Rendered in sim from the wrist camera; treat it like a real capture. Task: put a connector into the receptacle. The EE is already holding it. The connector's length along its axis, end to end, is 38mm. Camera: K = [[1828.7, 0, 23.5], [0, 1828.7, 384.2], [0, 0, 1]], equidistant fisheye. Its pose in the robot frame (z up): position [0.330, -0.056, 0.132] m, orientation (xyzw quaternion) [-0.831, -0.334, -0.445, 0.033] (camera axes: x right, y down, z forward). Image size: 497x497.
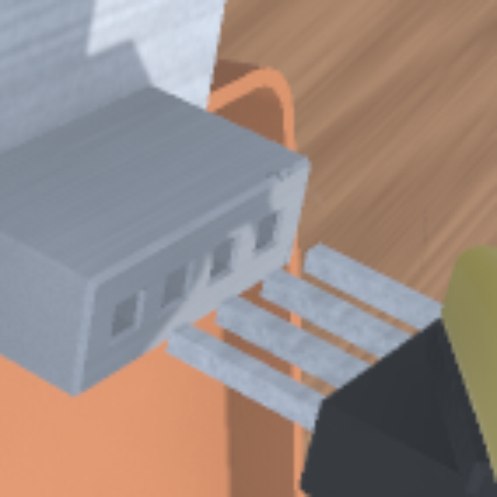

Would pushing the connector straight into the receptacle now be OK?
No. Roll the connector 2° anticlockwise, as seen from its rear end. Then guide it straight in.
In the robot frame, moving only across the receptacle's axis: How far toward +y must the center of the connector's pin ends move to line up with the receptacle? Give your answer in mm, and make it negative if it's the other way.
-0.1
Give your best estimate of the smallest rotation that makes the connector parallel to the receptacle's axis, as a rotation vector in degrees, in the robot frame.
[0, 0, 0]
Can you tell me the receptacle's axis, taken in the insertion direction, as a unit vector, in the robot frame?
[-0.20, 0.11, -0.97]
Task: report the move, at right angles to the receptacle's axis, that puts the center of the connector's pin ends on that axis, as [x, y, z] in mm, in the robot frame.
[0.0, -0.1, 0.0]
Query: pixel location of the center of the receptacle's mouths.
(201, 273)
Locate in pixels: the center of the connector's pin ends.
(247, 294)
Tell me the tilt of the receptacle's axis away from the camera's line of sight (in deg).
65
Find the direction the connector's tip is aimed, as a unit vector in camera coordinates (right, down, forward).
[-0.76, -0.44, 0.48]
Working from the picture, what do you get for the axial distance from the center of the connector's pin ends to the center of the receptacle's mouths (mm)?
3.4
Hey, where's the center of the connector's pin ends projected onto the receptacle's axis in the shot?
(245, 296)
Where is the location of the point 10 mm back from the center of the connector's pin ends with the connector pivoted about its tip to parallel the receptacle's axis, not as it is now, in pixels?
(382, 366)
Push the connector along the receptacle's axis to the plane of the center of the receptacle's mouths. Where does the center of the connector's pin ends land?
(203, 272)
